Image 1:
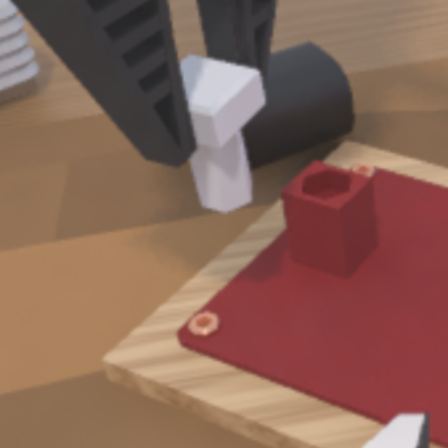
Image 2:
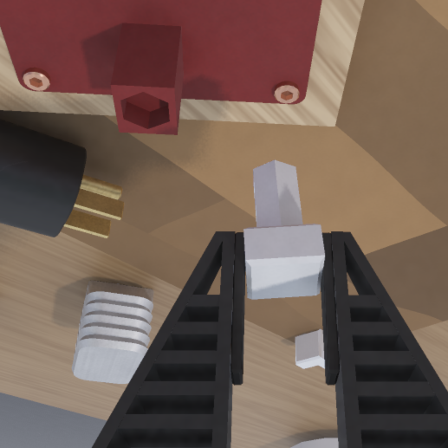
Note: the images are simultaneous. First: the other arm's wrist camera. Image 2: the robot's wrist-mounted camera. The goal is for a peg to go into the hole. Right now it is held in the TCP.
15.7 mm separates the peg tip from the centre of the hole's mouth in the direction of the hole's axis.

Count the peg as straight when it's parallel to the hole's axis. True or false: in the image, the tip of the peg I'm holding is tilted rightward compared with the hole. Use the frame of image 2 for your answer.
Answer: False

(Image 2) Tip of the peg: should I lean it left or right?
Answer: Right.

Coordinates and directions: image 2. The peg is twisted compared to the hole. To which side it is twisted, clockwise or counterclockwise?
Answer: Counterclockwise

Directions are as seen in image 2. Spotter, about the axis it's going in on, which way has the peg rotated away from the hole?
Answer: Counterclockwise

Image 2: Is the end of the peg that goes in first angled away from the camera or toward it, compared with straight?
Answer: away
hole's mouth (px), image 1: [326, 184]
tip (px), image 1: [228, 197]
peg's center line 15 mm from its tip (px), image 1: [213, 138]
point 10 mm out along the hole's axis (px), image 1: [322, 148]
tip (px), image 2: [274, 173]
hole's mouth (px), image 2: [145, 111]
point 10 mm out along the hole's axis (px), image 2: [140, 143]
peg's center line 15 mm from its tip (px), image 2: [279, 227]
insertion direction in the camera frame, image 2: [0.00, -0.83, 0.55]
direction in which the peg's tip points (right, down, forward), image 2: [-0.07, -0.82, 0.57]
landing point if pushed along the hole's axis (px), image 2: [273, 121]
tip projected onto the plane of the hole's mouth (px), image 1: [240, 257]

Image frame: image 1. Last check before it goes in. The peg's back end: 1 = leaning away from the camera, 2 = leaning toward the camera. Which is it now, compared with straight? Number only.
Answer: 2

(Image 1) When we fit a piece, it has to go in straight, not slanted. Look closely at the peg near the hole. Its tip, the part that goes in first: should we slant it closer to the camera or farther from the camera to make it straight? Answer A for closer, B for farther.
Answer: A
